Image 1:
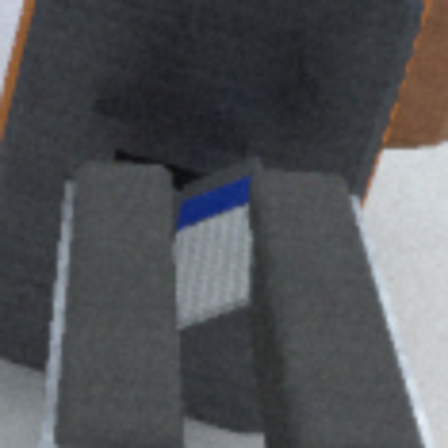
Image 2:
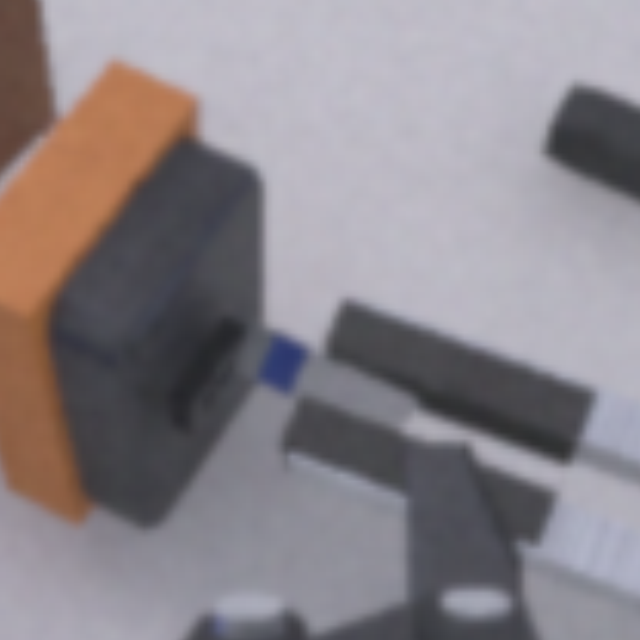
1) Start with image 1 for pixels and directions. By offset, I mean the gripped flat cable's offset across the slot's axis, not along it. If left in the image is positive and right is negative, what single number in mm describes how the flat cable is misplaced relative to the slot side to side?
-6.7 mm
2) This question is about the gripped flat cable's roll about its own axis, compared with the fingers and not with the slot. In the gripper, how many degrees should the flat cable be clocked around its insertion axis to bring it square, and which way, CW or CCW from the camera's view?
29° CW
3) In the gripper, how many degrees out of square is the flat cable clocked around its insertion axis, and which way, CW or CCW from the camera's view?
29° CCW
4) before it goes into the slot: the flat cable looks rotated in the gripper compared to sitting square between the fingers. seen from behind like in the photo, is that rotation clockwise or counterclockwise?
counterclockwise
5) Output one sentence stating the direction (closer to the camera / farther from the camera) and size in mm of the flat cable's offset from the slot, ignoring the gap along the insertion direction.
The flat cable is 1.4 mm closer to the camera.
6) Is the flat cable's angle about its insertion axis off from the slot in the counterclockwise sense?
Yes.
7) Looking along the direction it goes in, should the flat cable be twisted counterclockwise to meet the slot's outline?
No.
